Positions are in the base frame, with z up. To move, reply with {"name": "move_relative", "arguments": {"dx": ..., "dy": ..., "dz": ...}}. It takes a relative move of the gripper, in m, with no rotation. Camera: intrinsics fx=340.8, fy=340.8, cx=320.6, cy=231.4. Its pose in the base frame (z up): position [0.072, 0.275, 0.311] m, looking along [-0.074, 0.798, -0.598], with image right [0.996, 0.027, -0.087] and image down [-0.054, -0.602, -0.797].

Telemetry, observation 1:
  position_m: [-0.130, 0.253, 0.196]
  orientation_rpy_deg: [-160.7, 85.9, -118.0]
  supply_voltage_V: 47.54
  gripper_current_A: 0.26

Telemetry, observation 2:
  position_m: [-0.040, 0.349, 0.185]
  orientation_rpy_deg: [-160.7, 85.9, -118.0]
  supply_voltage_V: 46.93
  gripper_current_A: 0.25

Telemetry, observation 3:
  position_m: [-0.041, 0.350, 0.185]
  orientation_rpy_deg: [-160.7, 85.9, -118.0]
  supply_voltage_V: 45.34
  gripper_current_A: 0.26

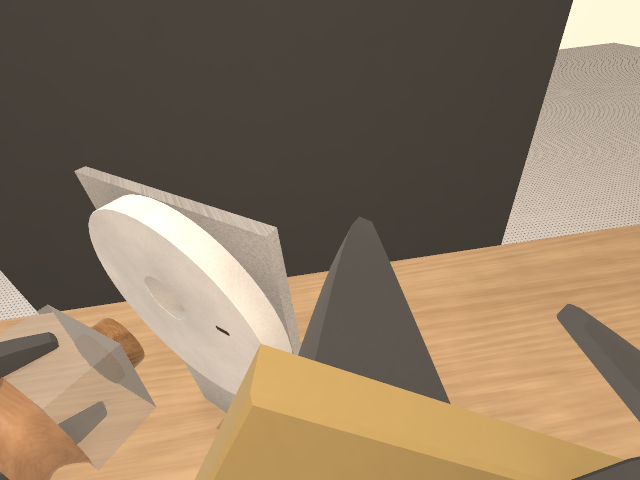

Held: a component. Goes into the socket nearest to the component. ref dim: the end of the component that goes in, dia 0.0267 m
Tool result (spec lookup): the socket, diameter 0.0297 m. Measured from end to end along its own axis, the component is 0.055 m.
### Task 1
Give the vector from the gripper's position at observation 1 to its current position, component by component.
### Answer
[0.089, 0.097, -0.011]
